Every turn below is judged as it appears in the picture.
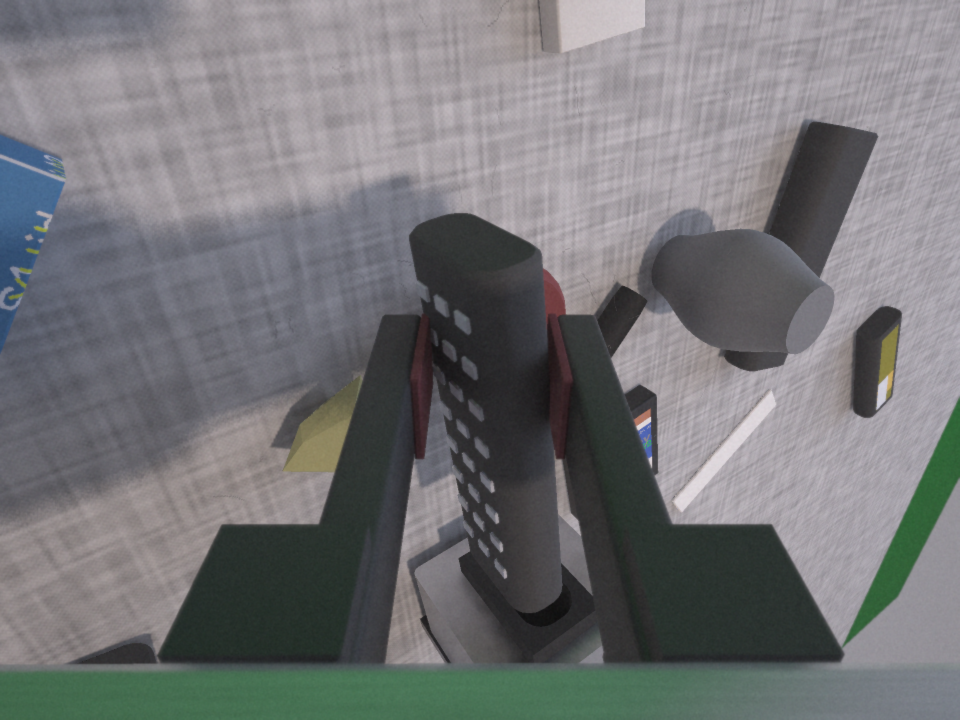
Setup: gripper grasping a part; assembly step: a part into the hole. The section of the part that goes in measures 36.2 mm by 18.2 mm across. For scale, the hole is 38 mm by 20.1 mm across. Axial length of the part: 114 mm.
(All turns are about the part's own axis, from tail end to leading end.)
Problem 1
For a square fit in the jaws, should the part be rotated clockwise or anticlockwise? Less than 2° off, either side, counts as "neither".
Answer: Clockwise
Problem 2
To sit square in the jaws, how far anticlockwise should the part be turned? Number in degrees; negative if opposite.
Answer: -31.8
